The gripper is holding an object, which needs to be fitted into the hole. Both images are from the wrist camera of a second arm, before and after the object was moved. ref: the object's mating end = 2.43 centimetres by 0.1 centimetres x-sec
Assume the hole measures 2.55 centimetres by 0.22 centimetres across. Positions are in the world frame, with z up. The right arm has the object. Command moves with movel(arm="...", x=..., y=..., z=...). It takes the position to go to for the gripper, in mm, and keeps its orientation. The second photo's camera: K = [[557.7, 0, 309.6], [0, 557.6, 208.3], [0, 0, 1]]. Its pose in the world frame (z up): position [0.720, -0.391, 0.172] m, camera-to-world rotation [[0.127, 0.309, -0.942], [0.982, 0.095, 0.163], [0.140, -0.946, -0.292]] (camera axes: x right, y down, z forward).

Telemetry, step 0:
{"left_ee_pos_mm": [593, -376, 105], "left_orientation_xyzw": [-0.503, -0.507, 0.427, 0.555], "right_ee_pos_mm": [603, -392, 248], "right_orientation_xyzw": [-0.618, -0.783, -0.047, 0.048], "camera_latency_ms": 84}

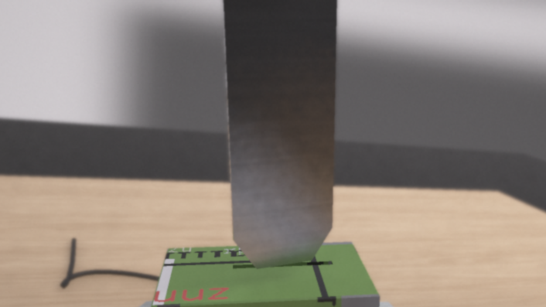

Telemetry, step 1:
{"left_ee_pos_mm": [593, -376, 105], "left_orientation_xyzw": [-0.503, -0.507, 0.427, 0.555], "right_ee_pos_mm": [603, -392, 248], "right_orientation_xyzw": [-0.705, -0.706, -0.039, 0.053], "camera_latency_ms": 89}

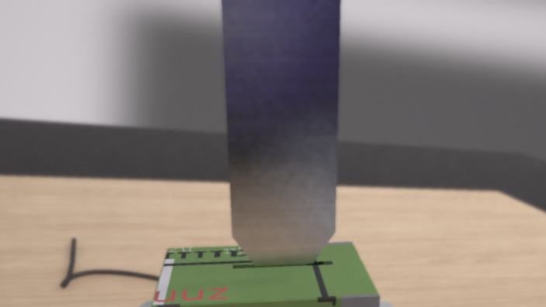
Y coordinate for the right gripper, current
-392
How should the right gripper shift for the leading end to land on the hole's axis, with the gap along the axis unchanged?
movel(arm="right", x=596, y=-392, z=248)
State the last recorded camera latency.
89 ms
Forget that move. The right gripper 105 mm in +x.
movel(arm="right", x=708, y=-392, z=248)
